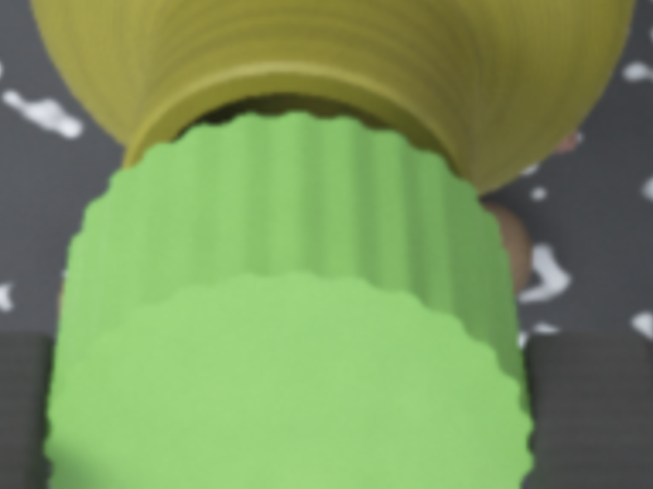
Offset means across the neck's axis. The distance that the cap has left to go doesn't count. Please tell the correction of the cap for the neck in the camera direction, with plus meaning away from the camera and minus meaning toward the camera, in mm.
-1.0 mm

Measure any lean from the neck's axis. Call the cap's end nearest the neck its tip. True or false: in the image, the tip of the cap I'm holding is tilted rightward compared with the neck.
False
